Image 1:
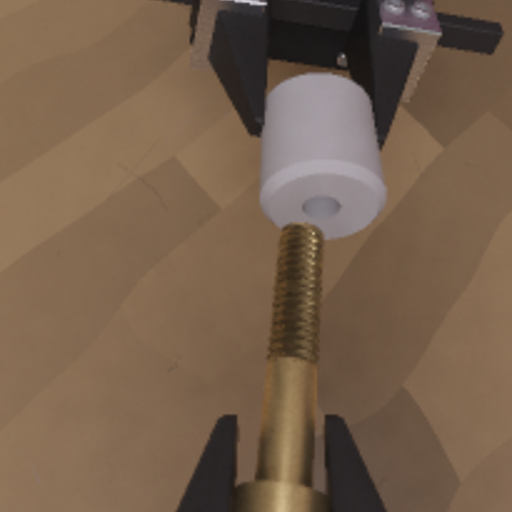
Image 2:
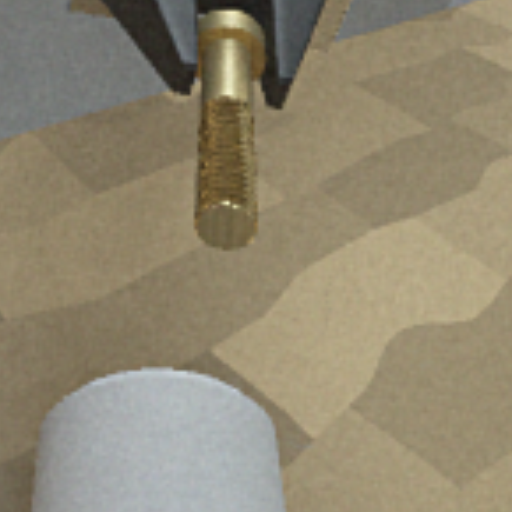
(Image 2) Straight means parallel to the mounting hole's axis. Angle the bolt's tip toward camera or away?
away

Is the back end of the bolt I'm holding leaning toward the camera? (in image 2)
No.

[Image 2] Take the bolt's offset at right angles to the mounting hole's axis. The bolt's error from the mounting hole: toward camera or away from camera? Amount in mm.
Toward camera, 14.6 mm.

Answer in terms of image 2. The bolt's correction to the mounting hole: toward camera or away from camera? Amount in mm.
Away from camera, 14.6 mm.

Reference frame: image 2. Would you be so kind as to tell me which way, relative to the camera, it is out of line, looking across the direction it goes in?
Toward the camera

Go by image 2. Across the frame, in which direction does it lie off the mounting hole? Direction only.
right

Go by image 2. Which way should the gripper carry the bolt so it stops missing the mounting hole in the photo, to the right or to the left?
It should carry it to the left.

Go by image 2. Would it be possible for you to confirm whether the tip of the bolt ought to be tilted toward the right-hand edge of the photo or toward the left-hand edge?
It ought to be tilted toward the right-hand edge.
